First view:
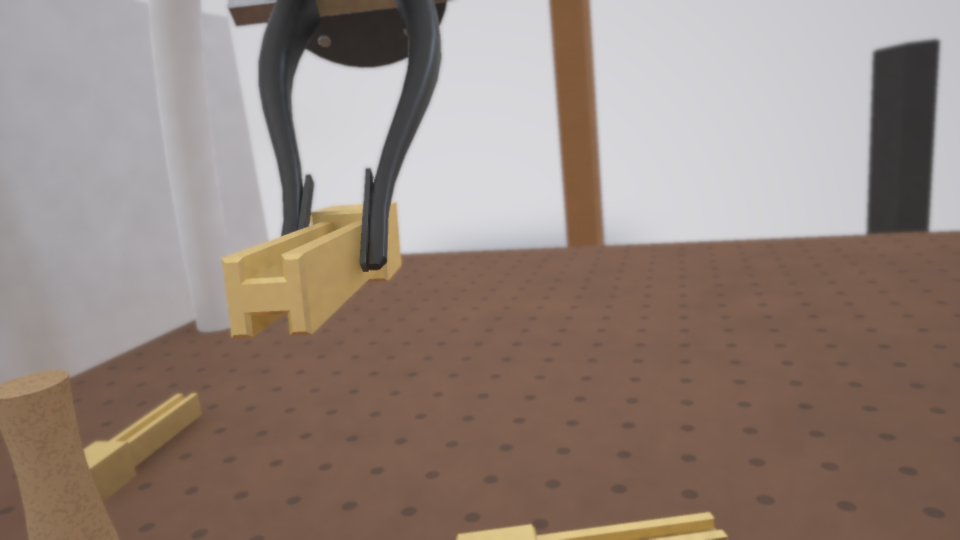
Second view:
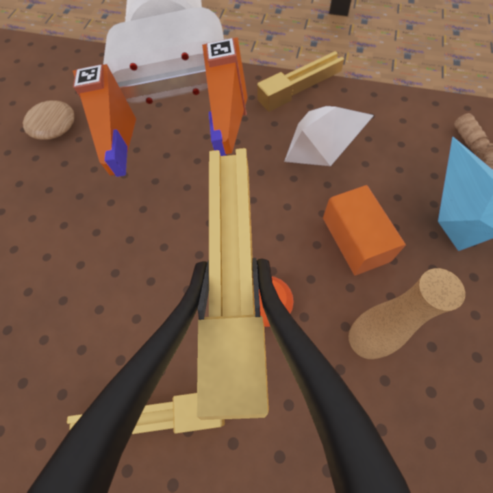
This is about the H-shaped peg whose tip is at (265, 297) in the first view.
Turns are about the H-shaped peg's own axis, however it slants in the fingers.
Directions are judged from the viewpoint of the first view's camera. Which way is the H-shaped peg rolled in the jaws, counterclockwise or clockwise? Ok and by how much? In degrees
Clockwise, 3°
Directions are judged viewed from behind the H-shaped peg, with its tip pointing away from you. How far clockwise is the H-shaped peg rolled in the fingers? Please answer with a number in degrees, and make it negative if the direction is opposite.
-3
